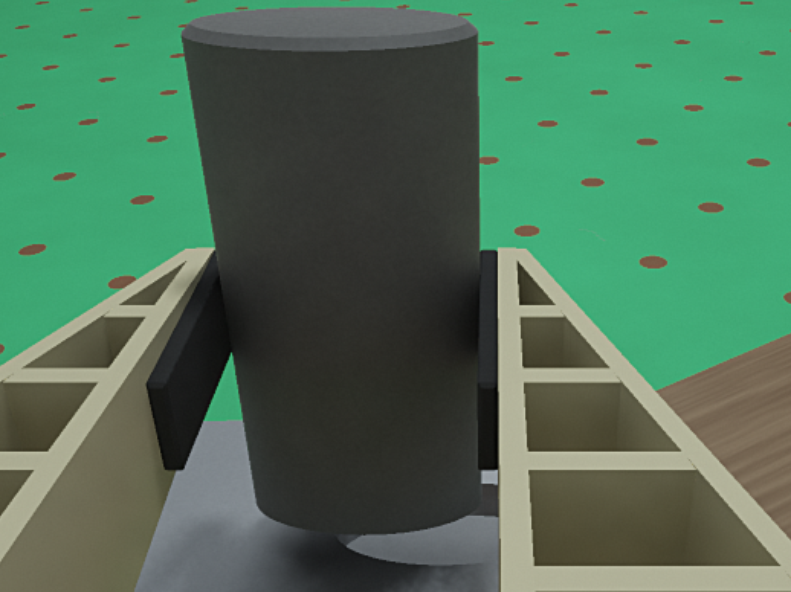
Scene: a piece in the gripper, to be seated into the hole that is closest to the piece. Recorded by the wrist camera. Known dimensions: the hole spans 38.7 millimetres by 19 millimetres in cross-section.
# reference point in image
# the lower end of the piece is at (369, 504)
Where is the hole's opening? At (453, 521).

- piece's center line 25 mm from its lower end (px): (359, 376)
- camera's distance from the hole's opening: 16.4 cm
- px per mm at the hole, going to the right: 6.2
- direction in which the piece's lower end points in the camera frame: [0.00, 0.86, 0.51]
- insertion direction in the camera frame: [0.04, 0.87, 0.50]
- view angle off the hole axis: 48 deg
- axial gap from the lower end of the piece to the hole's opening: 3.8 mm
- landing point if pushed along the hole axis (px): (372, 521)
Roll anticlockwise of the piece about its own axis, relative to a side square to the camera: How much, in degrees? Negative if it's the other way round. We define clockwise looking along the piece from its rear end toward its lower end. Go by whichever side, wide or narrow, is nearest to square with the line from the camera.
-9
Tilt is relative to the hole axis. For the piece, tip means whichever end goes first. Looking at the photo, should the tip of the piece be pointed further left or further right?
It should be pointed further right.
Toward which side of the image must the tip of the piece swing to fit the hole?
Right
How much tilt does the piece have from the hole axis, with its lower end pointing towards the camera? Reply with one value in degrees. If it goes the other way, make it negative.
-1
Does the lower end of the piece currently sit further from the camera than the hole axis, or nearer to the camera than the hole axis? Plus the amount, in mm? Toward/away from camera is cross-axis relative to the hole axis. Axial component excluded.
further, 2.4 mm
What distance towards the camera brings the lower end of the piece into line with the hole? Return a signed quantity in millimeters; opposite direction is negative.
2.4
